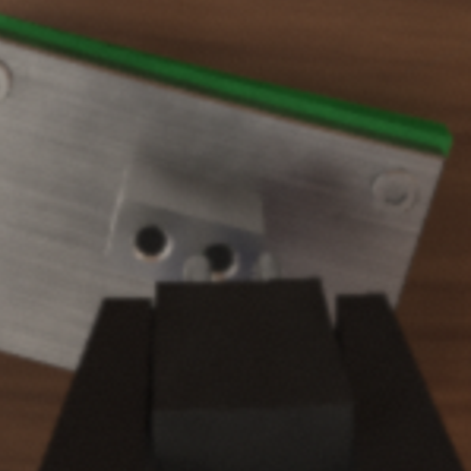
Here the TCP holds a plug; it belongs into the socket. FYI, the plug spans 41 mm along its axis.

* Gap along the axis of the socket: 2 mm
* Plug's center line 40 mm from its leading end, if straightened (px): (244,443)
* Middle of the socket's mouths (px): (184,251)
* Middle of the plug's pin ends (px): (233,266)

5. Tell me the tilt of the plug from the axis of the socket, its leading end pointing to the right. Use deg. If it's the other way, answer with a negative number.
-1
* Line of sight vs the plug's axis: 24°

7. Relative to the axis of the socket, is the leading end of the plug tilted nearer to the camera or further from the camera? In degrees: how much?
Nearer, 1°

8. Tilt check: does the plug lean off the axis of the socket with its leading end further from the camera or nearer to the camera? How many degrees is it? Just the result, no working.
Nearer, 1°
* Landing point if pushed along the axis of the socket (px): (232,260)

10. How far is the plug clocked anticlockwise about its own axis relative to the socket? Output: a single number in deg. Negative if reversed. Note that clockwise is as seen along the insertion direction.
17

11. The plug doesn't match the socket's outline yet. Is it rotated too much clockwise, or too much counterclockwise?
It's rotated too much counterclockwise.

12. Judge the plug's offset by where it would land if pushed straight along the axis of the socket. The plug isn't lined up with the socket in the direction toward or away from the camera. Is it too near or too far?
Too far

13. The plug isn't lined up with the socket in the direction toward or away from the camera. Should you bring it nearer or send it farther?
Nearer
